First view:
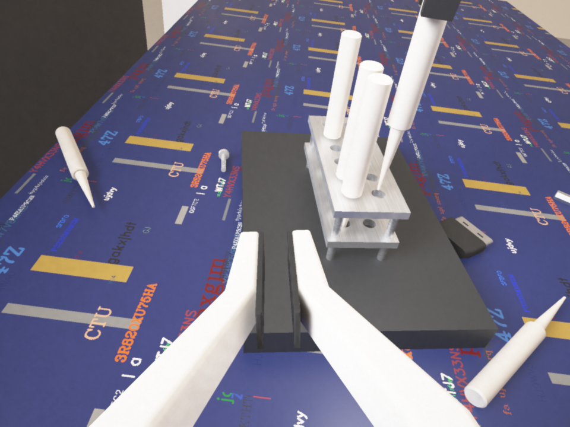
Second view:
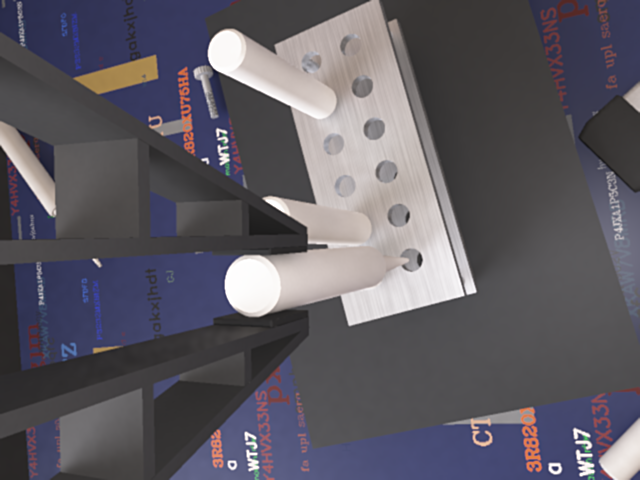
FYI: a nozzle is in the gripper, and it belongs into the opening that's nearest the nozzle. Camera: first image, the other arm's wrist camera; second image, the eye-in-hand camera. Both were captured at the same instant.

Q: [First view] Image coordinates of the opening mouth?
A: (378, 193)
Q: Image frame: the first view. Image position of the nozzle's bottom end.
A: (378, 189)
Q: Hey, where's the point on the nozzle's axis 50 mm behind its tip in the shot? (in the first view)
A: (402, 114)
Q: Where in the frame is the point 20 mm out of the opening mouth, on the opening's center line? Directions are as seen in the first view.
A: (386, 166)
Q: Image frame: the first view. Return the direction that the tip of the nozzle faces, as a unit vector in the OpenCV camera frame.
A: [-0.09, 0.74, 0.67]
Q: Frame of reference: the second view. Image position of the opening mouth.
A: (411, 260)
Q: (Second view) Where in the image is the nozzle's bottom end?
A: (406, 260)
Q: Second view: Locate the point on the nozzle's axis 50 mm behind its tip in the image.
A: (359, 267)
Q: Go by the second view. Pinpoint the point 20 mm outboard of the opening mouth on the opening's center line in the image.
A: (395, 260)
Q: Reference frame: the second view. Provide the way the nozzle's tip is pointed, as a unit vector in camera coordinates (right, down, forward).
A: [0.39, -0.02, 0.92]
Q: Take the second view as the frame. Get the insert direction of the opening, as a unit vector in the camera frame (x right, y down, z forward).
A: [0.39, 0.02, 0.92]
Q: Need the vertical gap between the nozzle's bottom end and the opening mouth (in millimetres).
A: 3.3 mm
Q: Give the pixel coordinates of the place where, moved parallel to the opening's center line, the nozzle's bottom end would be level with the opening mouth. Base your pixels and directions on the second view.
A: (409, 260)
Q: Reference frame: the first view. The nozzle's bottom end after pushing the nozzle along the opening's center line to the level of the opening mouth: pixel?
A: (377, 193)
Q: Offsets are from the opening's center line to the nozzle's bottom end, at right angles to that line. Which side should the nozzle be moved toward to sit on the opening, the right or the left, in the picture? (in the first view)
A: right
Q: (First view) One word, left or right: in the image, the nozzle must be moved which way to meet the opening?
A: right
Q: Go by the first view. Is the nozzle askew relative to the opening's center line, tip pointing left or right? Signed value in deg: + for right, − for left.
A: 0
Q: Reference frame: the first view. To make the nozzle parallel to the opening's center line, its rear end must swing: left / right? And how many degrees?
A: 0°
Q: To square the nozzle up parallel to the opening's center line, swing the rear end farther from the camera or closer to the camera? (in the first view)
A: farther
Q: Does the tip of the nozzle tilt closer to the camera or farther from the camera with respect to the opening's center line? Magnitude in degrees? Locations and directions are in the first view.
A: farther, 2°
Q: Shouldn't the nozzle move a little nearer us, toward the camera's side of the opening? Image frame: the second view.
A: Yes
